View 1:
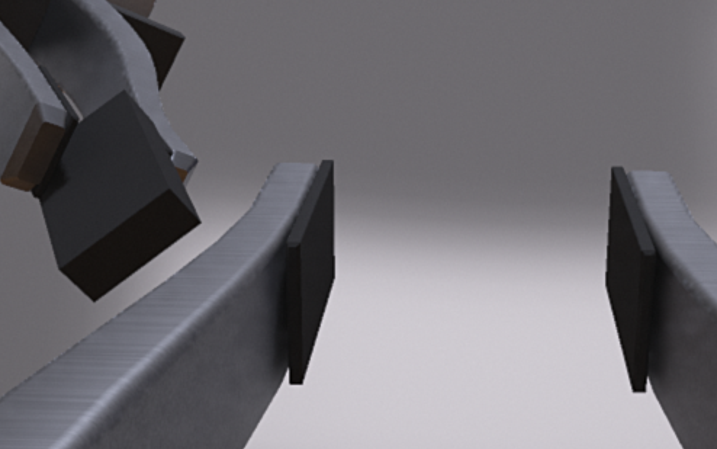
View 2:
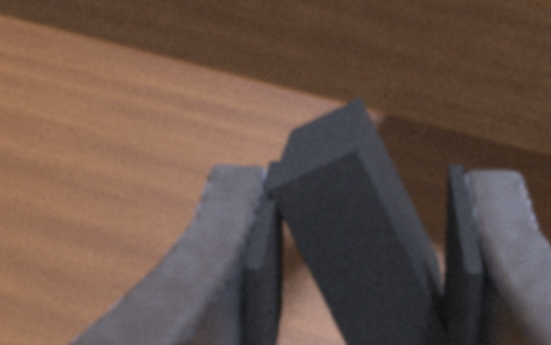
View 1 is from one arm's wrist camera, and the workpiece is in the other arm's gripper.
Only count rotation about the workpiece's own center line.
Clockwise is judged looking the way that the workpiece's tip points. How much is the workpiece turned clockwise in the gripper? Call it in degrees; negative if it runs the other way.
-26.8

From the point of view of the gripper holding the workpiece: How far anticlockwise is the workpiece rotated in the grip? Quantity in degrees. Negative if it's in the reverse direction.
26.8
